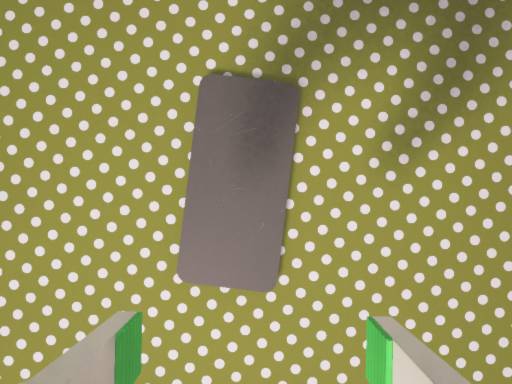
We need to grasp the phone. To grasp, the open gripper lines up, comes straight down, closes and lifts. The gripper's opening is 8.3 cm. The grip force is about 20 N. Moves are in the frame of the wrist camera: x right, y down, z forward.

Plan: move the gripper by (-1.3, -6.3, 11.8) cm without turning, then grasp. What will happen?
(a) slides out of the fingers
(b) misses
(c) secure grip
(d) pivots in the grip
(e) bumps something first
c

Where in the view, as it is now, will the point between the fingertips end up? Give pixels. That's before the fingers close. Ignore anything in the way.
(237, 183)

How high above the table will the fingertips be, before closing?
0.5 cm
